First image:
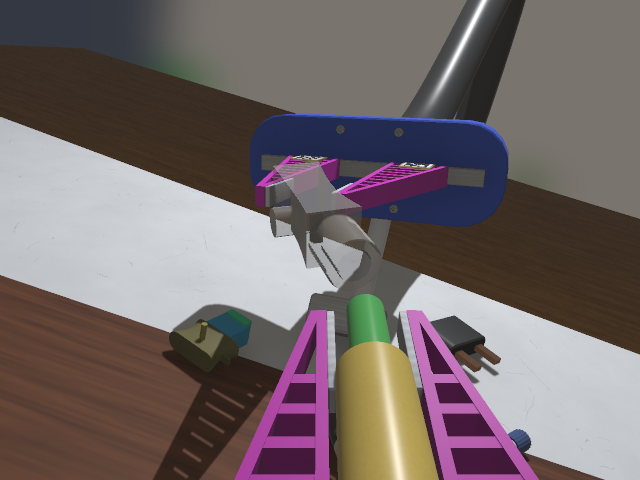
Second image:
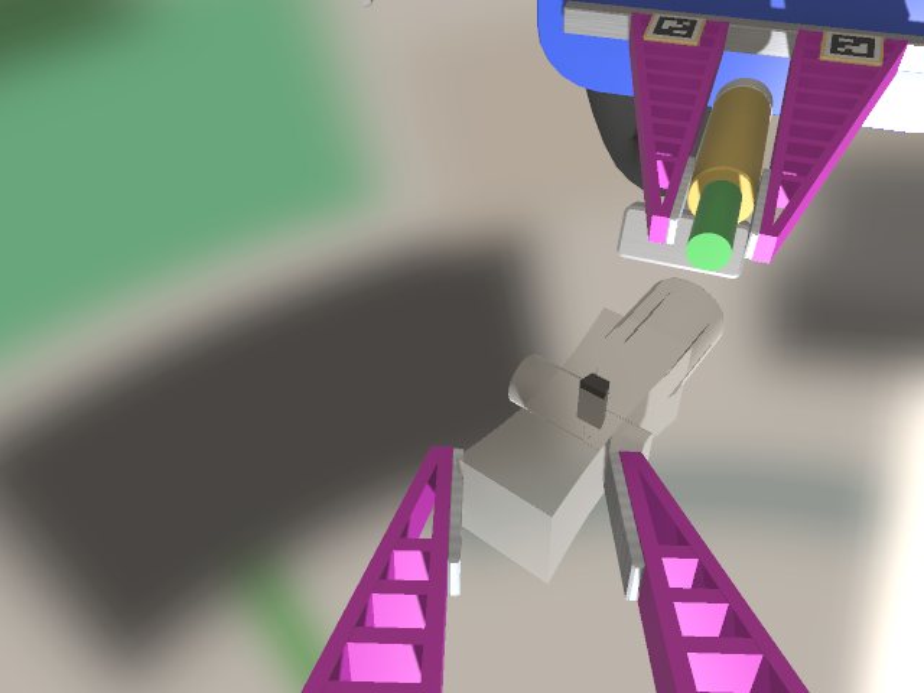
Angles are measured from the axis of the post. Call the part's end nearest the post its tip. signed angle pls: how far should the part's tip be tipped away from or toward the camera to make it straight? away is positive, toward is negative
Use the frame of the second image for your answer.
+4°
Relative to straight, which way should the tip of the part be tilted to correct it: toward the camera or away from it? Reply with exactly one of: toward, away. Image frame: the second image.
away
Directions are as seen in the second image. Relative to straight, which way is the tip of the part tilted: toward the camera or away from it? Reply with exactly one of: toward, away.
toward
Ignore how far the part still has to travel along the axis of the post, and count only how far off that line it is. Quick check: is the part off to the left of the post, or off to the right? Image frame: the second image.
It's off to the left.
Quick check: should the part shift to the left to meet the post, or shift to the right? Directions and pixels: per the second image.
It should shift to the right.
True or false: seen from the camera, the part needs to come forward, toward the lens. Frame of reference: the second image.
True
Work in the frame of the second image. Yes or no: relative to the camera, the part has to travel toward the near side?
Yes
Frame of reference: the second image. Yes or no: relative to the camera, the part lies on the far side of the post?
Yes
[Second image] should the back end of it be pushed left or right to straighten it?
right
